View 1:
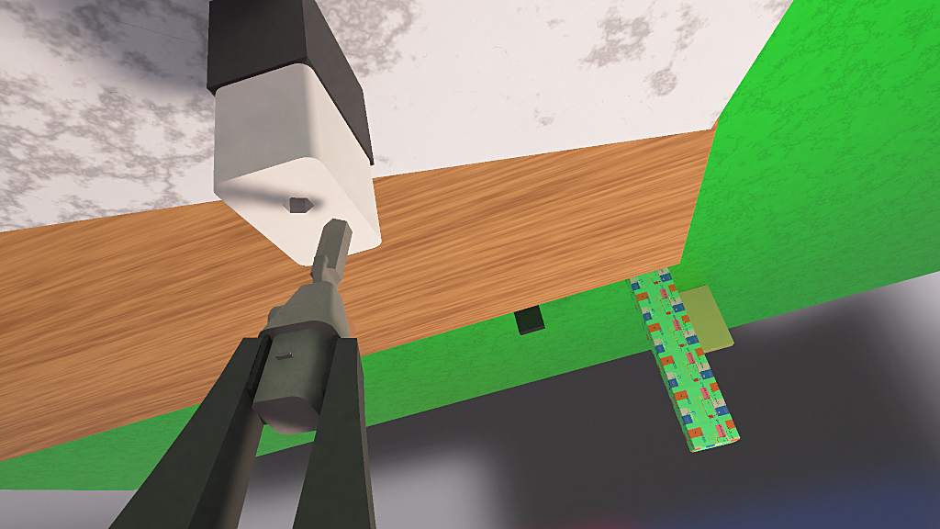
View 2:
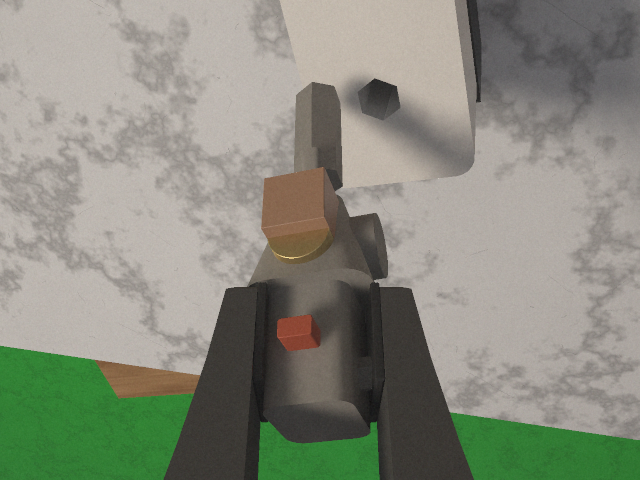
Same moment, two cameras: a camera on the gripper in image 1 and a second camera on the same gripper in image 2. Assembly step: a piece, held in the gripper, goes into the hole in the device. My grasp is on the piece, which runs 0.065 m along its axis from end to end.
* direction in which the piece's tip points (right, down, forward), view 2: [0.00, -0.81, 0.59]
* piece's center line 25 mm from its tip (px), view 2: (318, 197)
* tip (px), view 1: (338, 228)
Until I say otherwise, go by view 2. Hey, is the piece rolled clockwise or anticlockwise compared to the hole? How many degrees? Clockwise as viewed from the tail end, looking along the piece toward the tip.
0.5° anticlockwise
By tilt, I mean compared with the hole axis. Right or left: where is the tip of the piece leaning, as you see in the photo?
left
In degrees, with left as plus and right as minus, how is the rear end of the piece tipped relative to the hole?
-16.2°
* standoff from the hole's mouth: 8.5 mm
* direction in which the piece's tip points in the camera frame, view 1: [-0.02, -0.69, 0.73]
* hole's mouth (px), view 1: (298, 205)
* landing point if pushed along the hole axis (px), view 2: (326, 80)
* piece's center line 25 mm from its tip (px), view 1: (323, 285)
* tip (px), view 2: (318, 97)
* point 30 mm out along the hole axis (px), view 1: (304, 291)
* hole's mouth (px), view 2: (379, 99)
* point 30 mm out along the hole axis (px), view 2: (357, 171)
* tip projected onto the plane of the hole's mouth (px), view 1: (336, 206)
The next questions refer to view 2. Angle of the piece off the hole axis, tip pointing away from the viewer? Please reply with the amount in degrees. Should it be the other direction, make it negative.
-15.0
